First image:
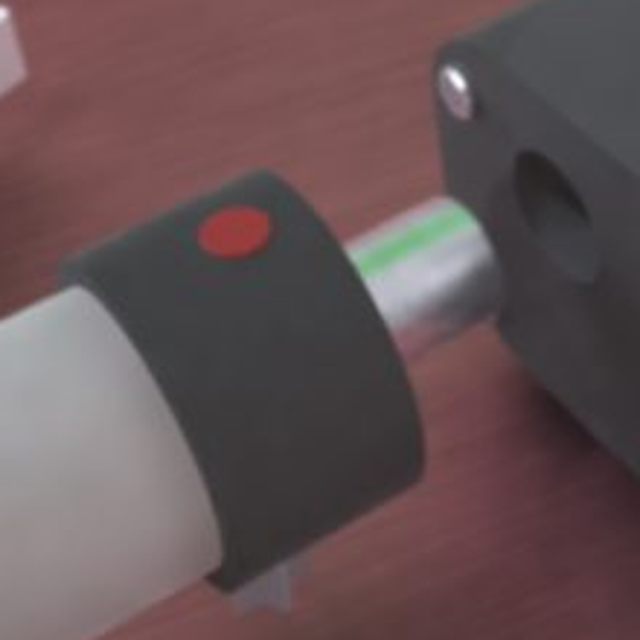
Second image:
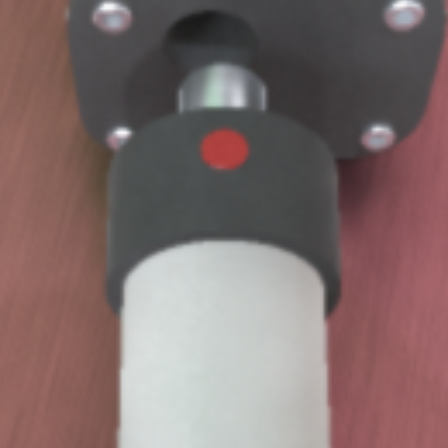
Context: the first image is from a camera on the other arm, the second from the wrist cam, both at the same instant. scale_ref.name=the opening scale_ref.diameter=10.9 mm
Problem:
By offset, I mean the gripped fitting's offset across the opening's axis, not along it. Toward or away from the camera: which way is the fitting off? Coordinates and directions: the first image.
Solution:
Toward the camera

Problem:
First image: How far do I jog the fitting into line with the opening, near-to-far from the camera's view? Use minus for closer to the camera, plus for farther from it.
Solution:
+2.3 mm
